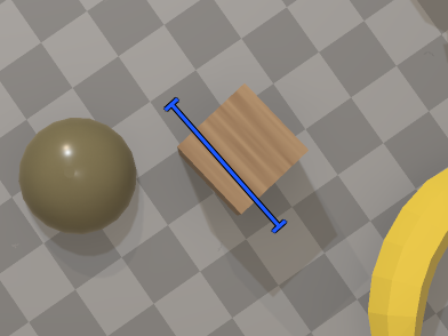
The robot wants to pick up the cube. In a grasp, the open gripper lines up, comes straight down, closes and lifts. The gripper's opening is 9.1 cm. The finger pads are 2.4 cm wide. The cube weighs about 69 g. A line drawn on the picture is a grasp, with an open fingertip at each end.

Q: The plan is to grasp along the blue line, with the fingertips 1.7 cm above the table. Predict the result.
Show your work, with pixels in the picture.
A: Open fingertips: (171, 104) and (279, 226)
Way in: clear.
The fingers overlap it by 3.2 cm from their tips.
Width at the pads: 5.0 cm
Once gripped, the pads press on it about 10° from head-on.
Weight: about 69 g
Center of mass: (240, 152), 1.1 cm horizontally from the middle of where it's gripped
The pads can hold that.
Answer: It's held firmly, and lifts cleanly.
